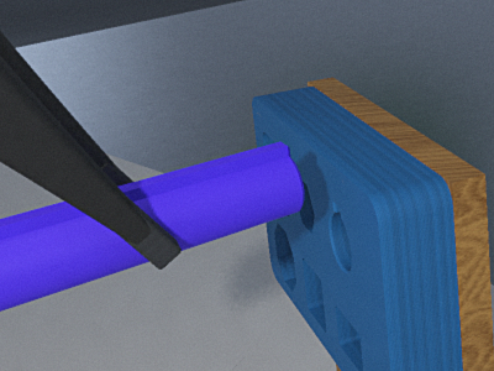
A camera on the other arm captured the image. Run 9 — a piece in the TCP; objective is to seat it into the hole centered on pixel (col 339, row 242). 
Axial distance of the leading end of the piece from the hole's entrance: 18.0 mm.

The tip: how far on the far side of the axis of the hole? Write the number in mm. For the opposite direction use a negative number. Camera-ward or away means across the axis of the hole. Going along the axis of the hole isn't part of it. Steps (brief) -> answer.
Tip at (291, 181), hole at (339, 242)
Gap along the axis ≈ 18.0 mm
Pushed straight in, it lands at (343, 169)
Its miss has a component of 19.6 px closer to the camera
Scale that way ≈ 0.82 px/mm
Offset = 19.6 / 0.82 = 23.9 mm
Answer: -23.9
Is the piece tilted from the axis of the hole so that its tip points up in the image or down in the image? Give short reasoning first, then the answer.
Tip at (291, 181)
50 mm back along its center line: (135, 229)
If it were straight, that would be at (129, 219)
The difference has a component of 11.6 px down in the image
At about 3.32 px/mm, that's 11.6 / 3.32 = 3.5 mm
Its rear end leans asin(3.5 / 50) = 4° that way, so its tip points up in the image
Answer: up
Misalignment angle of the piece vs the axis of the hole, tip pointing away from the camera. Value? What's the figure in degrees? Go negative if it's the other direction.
7
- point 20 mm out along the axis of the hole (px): (285, 257)
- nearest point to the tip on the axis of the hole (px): (291, 256)
